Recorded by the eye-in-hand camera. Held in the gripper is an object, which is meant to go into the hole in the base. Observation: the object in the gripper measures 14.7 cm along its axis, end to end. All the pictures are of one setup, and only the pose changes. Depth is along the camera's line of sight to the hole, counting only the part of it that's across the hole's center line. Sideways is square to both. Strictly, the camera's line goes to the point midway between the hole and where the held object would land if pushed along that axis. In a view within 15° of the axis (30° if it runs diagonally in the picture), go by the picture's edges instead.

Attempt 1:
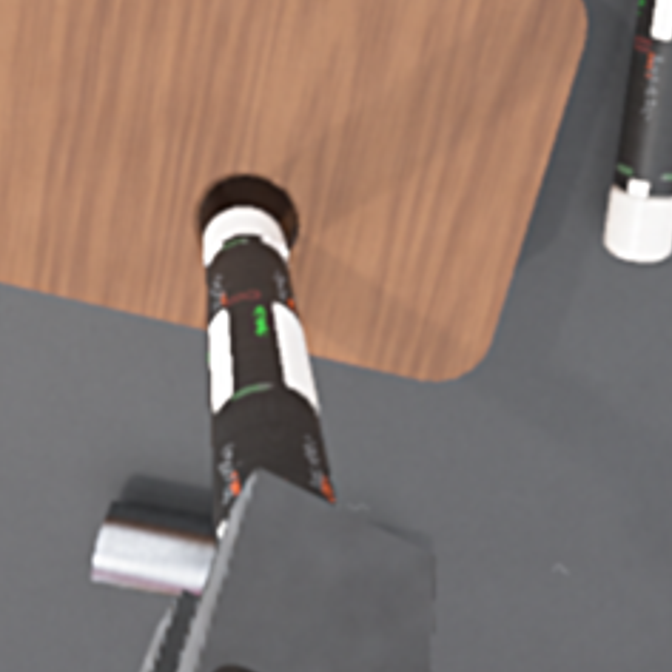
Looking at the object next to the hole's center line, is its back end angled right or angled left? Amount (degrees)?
8.4° right

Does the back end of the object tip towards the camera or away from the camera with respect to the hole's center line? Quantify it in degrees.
5.2° towards
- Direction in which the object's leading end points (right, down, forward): [-0.22, -0.42, 0.88]

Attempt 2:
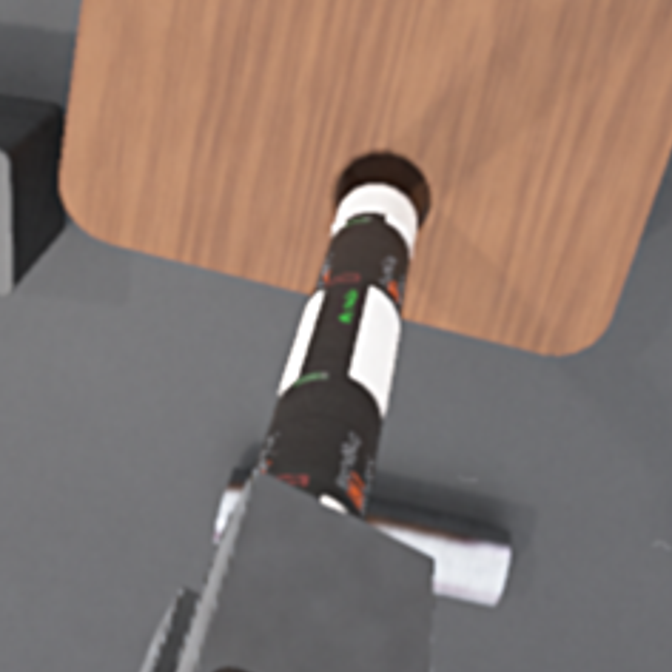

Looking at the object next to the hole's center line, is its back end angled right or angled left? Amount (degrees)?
0.0°

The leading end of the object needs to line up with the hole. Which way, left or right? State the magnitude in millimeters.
0.0 mm

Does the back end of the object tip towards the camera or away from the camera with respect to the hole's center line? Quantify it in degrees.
0.0°
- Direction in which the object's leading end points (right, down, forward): [0.00, -0.46, 0.89]

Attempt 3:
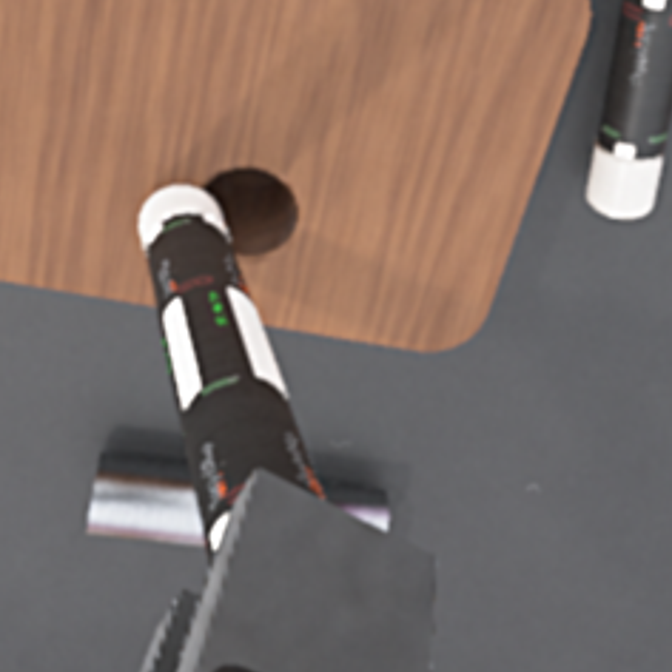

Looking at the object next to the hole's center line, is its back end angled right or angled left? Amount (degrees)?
8.1° right

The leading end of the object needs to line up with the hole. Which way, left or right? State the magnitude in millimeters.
12.3 mm right

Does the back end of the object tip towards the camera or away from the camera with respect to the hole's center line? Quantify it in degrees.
10.0° towards
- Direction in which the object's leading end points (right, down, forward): [-0.31, -0.45, 0.84]

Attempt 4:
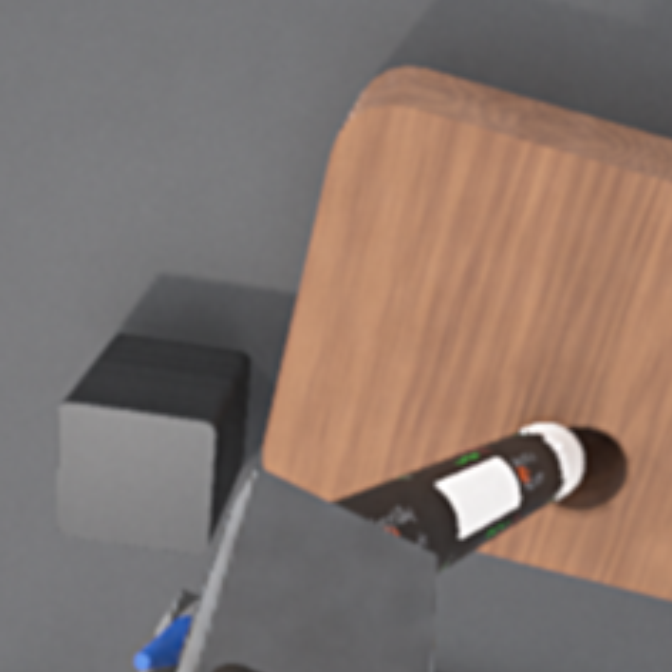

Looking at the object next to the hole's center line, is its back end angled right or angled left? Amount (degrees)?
13.9° left

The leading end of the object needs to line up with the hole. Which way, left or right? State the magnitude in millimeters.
6.5 mm right

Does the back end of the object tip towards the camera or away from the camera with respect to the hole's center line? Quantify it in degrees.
21.7° towards
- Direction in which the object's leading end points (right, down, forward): [0.28, -0.06, 0.96]

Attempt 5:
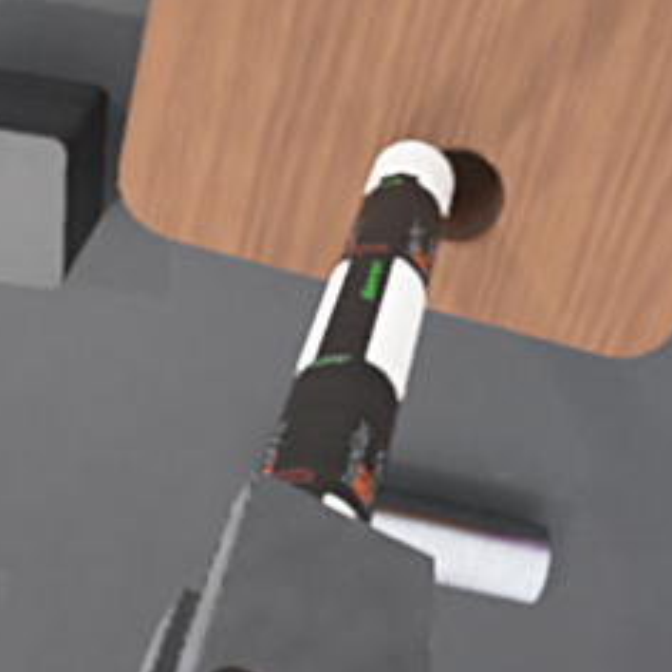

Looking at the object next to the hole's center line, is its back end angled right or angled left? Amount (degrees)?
6.3° left

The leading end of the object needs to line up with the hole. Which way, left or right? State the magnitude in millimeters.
8.1 mm right

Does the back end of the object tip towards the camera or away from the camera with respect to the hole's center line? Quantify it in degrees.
2.5° away
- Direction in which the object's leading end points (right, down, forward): [0.06, -0.52, 0.85]

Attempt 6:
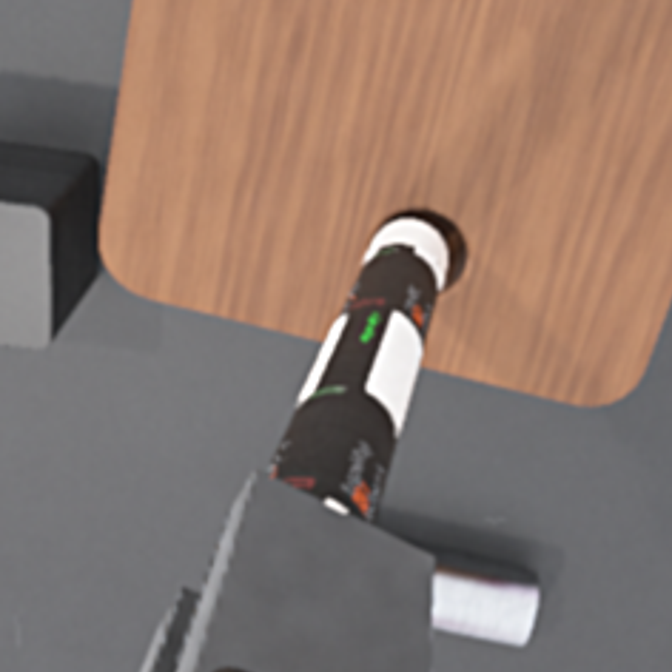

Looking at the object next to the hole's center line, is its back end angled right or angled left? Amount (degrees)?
3.7° left

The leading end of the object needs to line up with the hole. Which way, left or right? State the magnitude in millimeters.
2.0 mm right

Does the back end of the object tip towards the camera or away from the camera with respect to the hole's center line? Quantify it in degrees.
3.0° towards
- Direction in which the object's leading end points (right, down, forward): [0.05, -0.41, 0.91]

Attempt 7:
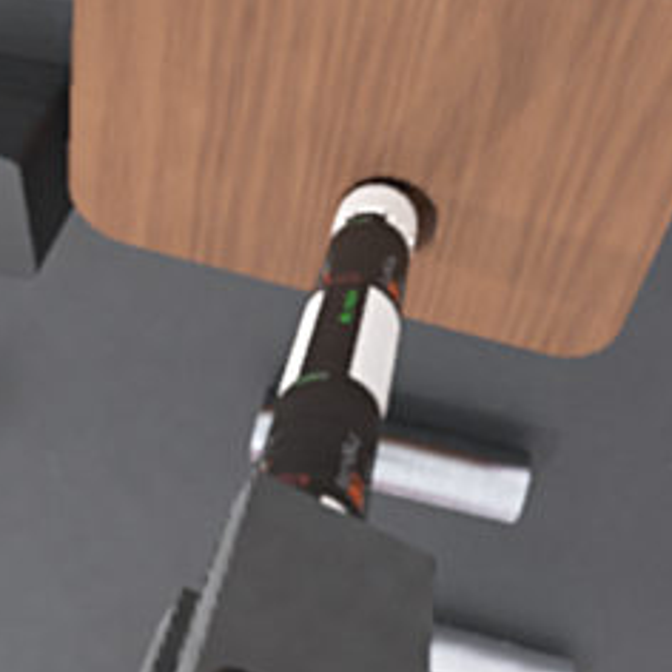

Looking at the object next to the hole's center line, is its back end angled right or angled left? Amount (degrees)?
0.5° right

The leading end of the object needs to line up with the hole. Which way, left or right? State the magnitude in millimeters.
2.1 mm right

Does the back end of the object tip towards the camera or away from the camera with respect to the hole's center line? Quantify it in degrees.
18.2° towards
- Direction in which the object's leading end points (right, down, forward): [0.00, -0.46, 0.89]

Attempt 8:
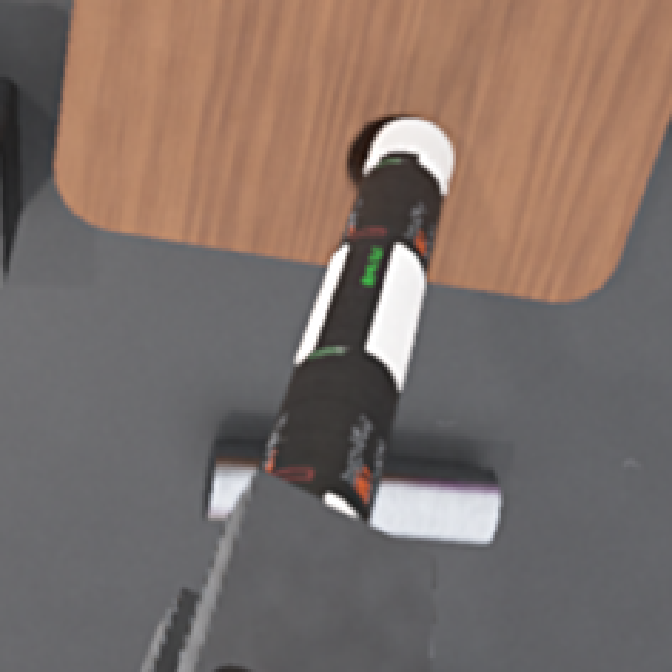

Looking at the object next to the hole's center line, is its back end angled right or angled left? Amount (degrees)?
15.4° left

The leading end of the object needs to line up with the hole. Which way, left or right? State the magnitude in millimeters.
3.5 mm left
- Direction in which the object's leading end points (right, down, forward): [0.06, -0.56, 0.83]
